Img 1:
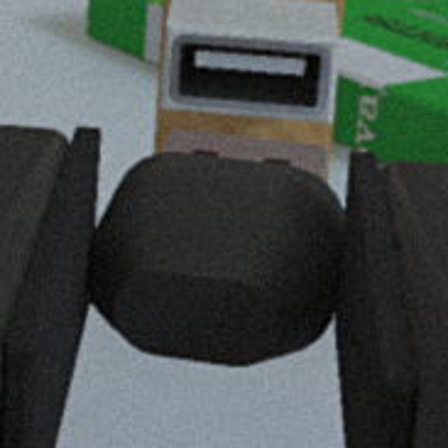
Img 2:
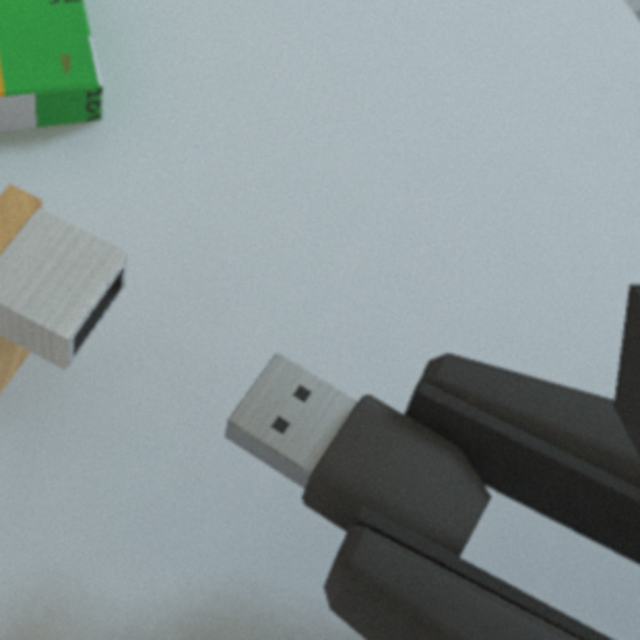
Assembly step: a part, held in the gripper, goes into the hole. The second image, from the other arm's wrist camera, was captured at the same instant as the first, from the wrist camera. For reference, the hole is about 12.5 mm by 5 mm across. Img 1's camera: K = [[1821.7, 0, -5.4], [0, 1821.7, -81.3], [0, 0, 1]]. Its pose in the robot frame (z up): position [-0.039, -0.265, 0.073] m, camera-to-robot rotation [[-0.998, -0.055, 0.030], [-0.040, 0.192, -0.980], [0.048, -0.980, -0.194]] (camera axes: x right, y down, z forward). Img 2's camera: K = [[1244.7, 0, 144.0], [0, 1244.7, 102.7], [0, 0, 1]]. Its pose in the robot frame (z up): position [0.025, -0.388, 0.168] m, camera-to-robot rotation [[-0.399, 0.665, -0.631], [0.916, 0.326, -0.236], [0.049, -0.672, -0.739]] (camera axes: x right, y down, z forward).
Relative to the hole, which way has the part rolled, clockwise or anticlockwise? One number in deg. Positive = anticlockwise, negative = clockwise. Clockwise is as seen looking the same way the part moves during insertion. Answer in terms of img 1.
0
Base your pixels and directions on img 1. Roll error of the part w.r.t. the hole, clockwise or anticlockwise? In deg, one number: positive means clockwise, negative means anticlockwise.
0
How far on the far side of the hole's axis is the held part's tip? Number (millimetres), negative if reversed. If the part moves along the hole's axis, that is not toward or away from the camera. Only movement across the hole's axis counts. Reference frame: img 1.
0.9
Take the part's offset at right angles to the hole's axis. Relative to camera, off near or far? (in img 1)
Far
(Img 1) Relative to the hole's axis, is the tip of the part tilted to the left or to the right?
Right
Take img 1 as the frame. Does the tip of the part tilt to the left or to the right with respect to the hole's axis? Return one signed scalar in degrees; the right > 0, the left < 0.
5
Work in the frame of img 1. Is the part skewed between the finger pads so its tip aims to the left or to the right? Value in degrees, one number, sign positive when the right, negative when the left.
5
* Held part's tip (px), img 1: x=246, y=163
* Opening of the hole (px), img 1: x=249, y=74
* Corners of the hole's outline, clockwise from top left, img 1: x=180, y=41, x=322, y=53, x=317, y=108, x=176, y=95
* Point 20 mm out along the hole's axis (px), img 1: x=246, y=143
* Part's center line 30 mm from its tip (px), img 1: x=197, y=315
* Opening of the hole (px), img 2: x=98, y=311
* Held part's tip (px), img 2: x=250, y=393
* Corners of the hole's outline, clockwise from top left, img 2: x=123, y=266, x=122, y=288, x=73, y=357, x=73, y=336
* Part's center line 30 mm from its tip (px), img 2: x=467, y=529
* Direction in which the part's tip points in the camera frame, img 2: [-0.82, -0.45, 0.35]
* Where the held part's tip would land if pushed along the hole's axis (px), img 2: x=98, y=314
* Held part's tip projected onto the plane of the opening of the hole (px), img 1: x=249, y=84
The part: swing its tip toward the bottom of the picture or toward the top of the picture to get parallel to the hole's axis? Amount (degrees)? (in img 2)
Down, 5°
